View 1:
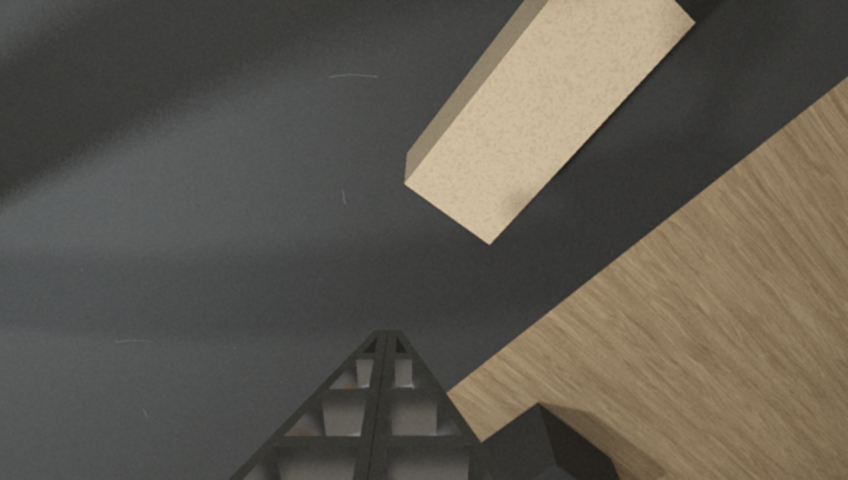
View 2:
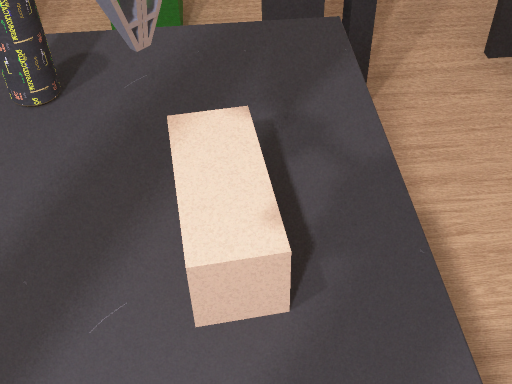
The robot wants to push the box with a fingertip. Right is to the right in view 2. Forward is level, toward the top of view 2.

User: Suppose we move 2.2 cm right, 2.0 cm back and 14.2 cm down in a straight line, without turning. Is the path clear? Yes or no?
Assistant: Yes
